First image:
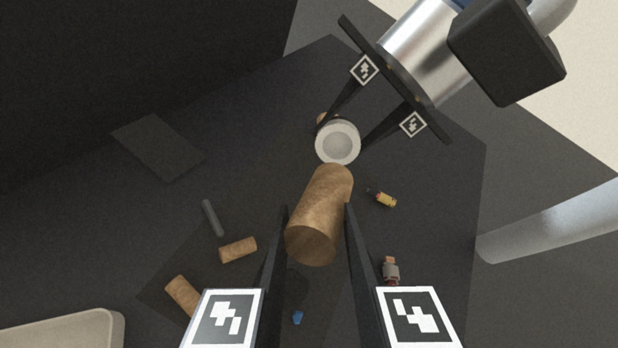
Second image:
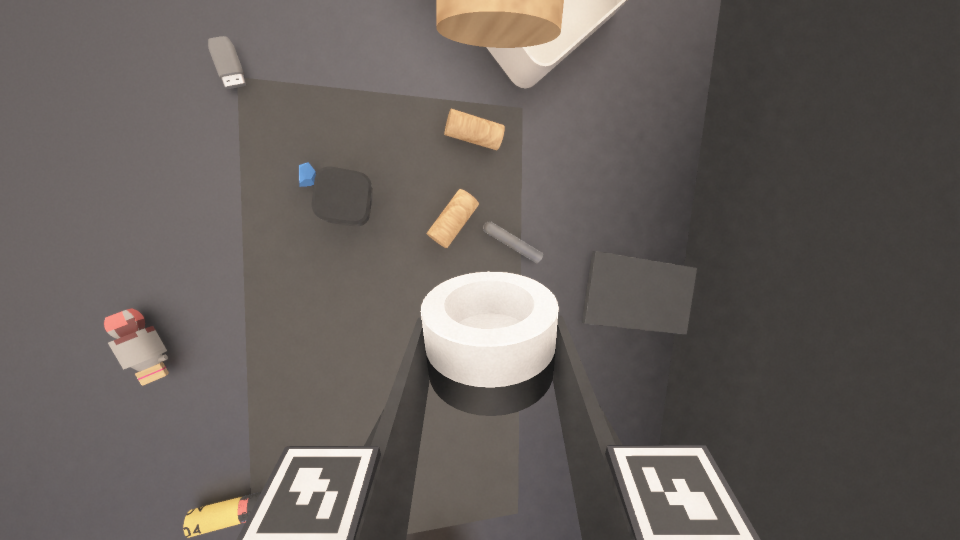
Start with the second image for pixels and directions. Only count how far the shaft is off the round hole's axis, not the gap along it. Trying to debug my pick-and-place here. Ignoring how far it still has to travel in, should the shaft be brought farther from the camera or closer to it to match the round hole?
Farther
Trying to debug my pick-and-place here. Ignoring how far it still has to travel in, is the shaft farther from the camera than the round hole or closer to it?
Closer
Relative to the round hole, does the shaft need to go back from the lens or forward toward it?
Back from the lens, 2.6 mm.
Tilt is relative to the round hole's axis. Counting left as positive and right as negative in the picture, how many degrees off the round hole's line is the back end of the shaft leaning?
-4.2°
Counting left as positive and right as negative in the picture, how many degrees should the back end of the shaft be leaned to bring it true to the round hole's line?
4.2°
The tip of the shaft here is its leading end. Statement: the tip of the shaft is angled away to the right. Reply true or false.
false
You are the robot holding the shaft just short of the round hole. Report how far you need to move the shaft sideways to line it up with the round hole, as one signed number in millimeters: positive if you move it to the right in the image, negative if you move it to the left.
-3.3 mm
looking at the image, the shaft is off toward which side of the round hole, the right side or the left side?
the right side
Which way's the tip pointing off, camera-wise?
Toward the camera.
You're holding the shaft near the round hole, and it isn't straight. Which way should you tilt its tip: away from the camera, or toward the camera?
away
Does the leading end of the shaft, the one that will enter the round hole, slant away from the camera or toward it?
toward
